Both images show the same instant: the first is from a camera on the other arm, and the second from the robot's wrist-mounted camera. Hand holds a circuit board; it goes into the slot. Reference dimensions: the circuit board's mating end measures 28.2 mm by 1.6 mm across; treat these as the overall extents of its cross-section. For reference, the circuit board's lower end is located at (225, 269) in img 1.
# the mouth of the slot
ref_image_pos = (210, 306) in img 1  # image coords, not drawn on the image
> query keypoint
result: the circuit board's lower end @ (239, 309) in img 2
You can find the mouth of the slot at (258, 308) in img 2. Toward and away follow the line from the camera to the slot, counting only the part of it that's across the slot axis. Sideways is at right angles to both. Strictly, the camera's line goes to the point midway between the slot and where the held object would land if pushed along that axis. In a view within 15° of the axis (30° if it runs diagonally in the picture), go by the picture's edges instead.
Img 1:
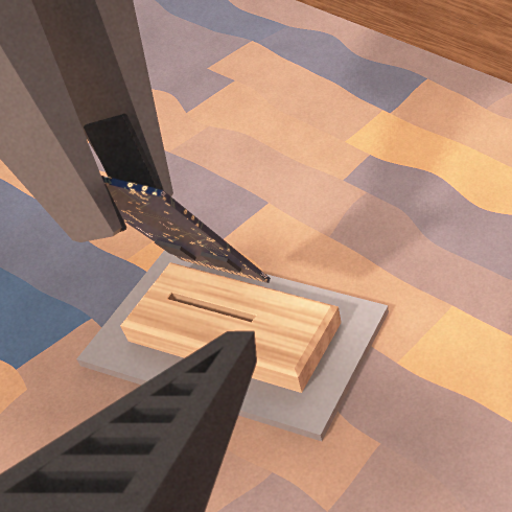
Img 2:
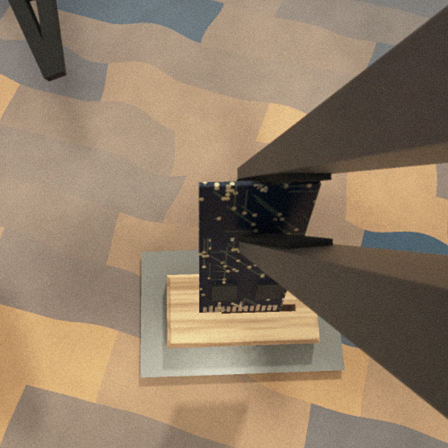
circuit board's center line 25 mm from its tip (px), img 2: (246, 269)
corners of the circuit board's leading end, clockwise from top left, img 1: (183, 255), (270, 278), (269, 283), (181, 260)
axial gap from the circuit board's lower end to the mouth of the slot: 19.3 mm
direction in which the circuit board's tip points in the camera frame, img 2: [0.00, 0.68, 0.74]

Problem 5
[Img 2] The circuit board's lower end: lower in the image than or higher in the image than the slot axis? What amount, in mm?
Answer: 0.6 mm lower

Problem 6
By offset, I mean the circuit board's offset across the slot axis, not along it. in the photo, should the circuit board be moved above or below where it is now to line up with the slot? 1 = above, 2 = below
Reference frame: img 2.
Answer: 1
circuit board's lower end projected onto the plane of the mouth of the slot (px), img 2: (233, 310)
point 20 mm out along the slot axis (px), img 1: (194, 260)
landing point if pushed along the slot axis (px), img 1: (239, 313)

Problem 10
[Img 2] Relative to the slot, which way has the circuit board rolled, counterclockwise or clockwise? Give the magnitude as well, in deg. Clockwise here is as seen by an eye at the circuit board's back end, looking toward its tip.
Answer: 0 deg

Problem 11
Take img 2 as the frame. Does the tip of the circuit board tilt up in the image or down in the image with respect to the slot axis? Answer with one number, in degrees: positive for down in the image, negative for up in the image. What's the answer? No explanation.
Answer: 27

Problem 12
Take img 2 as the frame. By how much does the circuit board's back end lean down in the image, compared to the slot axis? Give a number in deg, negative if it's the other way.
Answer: -27

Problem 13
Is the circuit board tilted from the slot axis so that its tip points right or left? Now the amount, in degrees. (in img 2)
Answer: 1 deg right
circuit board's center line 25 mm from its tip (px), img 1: (184, 238)
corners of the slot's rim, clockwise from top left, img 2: (221, 306), (295, 304), (295, 311), (221, 313)
